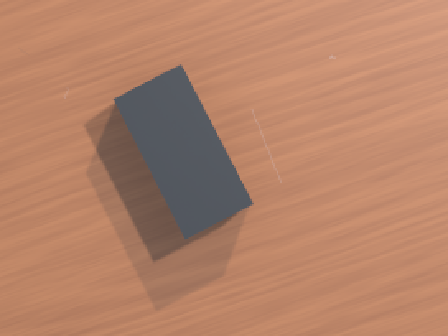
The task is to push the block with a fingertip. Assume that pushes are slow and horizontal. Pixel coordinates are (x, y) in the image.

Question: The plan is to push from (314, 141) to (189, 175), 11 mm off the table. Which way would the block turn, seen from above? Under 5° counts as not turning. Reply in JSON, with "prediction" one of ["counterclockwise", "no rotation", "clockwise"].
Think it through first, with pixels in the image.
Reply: In the image, it goes mostly left.
The center of mass is at (183, 151).
The push's line passes below the center of mass.
Pushing left, below the center of mass, turns it clockwise.
Answer: {"prediction": "clockwise"}
